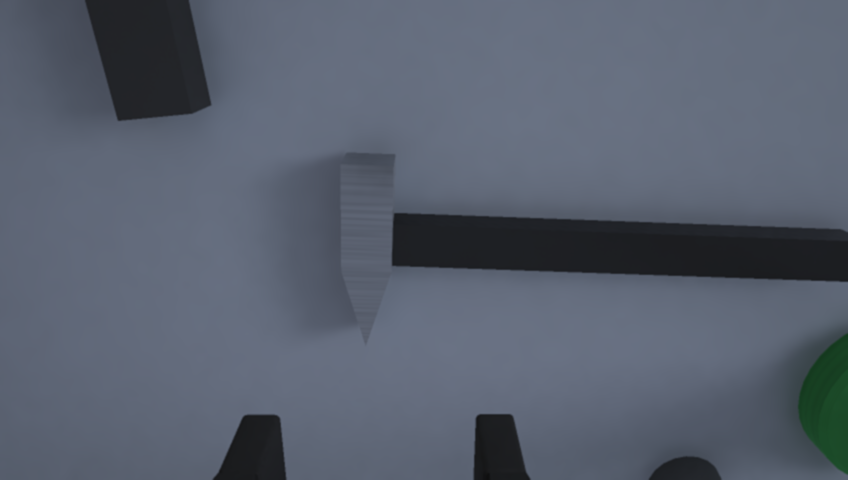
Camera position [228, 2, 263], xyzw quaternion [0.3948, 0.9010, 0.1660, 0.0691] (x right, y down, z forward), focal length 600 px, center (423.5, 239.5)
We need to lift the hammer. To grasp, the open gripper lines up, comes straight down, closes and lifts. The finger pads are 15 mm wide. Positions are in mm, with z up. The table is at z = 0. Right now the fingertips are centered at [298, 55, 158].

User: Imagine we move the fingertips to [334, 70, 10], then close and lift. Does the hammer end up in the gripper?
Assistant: Yes.

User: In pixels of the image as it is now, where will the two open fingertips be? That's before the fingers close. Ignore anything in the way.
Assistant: [327, 298] and [415, 298]

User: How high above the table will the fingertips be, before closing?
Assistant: 10 mm

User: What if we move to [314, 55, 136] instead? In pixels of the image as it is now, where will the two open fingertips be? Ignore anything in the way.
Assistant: [264, 427] and [424, 426]

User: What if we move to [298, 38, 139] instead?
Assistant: [244, 354] and [417, 354]

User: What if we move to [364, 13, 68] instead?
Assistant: [133, 328] and [245, 327]
